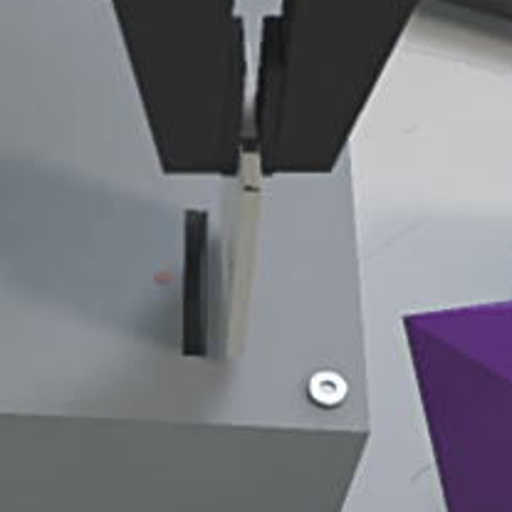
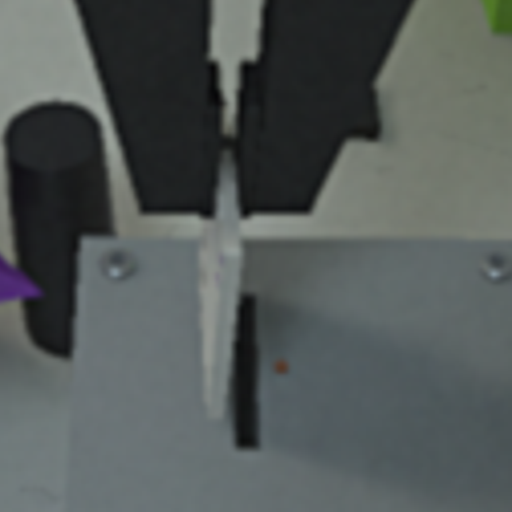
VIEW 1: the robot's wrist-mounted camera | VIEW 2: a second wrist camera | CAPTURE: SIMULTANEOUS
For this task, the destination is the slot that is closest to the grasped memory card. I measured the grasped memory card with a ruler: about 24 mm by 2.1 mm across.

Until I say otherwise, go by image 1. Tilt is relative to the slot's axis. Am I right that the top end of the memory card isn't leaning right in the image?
Yes
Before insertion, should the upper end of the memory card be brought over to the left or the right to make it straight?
right
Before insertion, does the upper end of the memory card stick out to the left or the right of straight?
left
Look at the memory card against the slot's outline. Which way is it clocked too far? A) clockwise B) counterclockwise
B
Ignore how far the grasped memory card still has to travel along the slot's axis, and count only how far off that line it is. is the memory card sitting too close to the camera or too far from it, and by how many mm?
too close to the camera, 1.8 mm
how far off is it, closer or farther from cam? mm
closer, 1.8 mm
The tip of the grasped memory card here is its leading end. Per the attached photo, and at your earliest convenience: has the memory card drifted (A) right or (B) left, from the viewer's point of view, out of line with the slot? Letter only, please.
A
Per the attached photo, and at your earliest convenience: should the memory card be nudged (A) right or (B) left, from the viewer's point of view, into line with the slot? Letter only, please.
B
